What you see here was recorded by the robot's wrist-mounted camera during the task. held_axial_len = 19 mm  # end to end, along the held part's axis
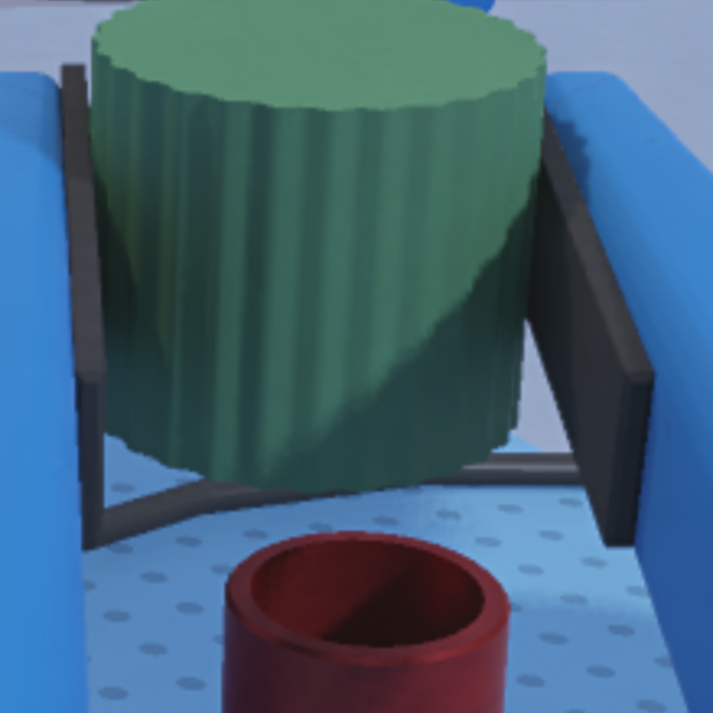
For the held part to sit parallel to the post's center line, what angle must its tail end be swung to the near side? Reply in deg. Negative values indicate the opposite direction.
0
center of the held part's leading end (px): [299, 399]
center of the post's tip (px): [366, 591]
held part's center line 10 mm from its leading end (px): [309, 215]
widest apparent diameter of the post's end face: 286 px
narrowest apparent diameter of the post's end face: 130 px
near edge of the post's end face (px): [365, 659]
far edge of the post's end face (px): [367, 529]
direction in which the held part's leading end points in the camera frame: [-0.01, 0.94, 0.33]
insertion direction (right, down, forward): [0.00, 0.94, 0.33]
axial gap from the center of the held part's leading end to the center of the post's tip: 10.6 mm
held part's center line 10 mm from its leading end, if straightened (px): [306, 214]
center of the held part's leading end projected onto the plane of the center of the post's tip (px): [292, 587]
